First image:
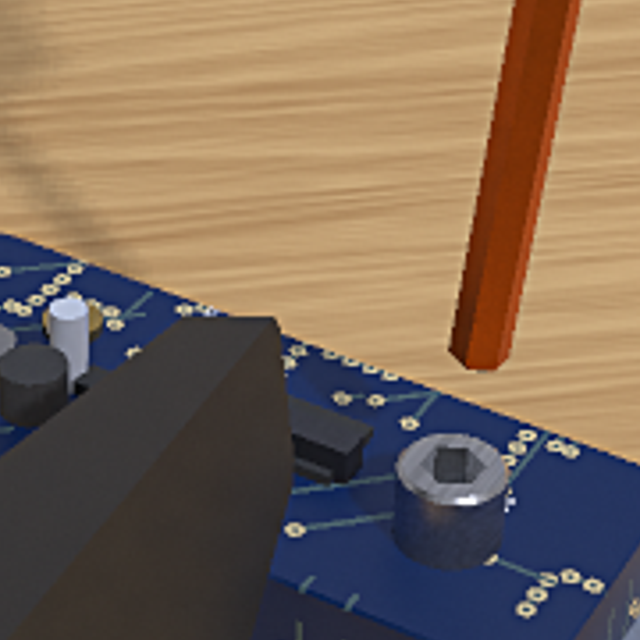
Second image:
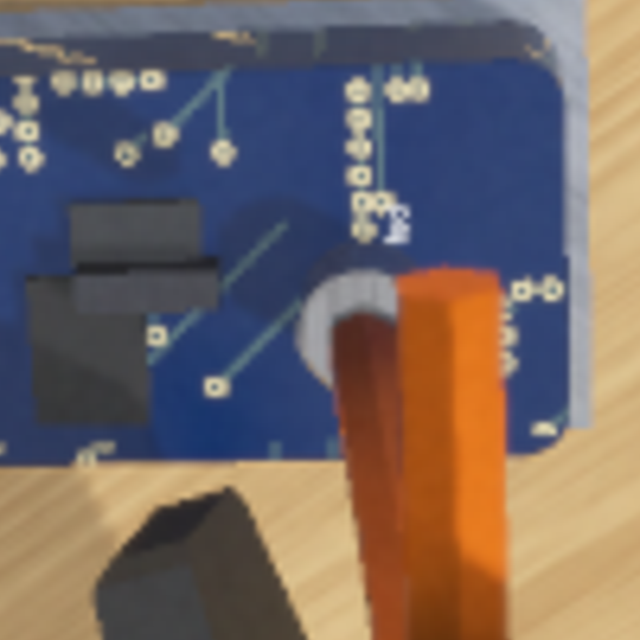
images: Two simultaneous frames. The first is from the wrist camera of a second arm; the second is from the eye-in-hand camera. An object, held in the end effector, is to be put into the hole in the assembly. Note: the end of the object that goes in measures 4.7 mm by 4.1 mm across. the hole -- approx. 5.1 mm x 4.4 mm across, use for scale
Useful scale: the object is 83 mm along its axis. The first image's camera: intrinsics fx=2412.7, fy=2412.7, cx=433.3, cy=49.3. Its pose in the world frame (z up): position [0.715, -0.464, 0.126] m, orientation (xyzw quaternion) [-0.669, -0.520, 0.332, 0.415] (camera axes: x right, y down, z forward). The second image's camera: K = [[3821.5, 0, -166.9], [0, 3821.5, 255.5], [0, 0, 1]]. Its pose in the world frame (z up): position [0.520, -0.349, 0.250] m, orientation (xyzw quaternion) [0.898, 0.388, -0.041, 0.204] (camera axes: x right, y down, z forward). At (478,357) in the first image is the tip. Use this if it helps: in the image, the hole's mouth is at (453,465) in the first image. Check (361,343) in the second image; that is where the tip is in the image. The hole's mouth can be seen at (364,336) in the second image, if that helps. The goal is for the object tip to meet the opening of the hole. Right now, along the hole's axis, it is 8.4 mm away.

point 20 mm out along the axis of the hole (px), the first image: (474,244)
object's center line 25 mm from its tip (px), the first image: (534,66)
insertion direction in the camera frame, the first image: [-0.07, 0.88, 0.47]
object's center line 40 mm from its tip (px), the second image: (403,575)
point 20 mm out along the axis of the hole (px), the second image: (361,454)
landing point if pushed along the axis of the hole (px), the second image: (363,297)
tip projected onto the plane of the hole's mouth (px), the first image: (469,446)
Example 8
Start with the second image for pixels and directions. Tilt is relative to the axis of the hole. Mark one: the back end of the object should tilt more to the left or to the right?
left
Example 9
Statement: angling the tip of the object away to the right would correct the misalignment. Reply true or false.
true
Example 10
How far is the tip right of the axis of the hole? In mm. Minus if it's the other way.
-0.2
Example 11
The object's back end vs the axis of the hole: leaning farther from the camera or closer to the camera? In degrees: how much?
closer, 3°
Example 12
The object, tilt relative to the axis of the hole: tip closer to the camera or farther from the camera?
farther
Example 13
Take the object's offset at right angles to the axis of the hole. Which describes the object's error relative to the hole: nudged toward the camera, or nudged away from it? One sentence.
It's nudged toward the camera.
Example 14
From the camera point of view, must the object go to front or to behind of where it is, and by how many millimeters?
To behind, 2.7 mm
